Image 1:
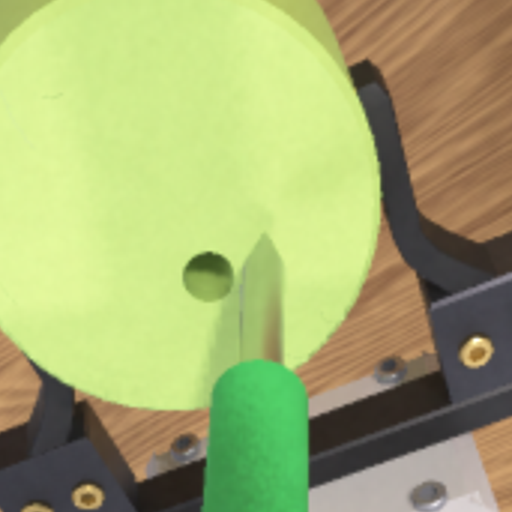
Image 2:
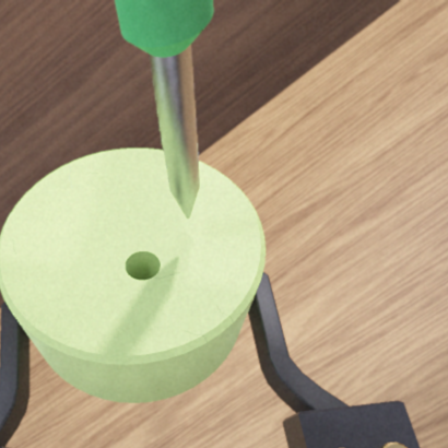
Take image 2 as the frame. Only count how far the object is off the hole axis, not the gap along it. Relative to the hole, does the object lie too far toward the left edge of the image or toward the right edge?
It lies too far toward the right edge.
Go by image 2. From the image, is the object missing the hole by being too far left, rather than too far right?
No
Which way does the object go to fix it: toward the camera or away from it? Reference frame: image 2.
Toward the camera, 5.3 mm.
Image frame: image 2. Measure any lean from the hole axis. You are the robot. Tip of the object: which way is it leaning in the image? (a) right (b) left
a
